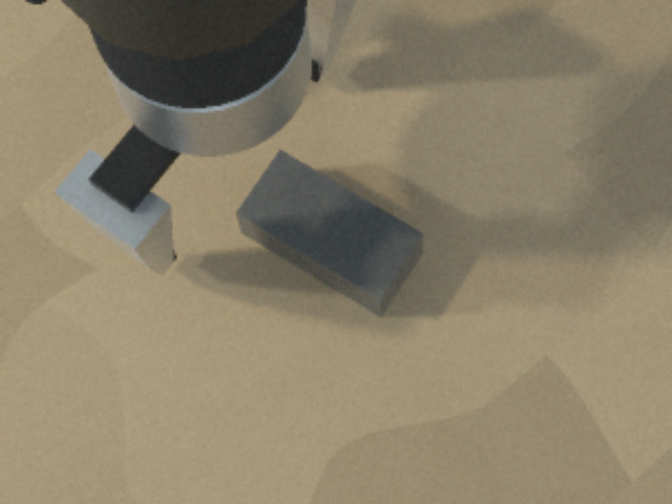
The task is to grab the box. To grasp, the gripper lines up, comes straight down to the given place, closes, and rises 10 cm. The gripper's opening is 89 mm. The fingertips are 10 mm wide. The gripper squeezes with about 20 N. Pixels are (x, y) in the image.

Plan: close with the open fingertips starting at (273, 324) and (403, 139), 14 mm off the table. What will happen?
It's held firmly, and lifts cleanly.
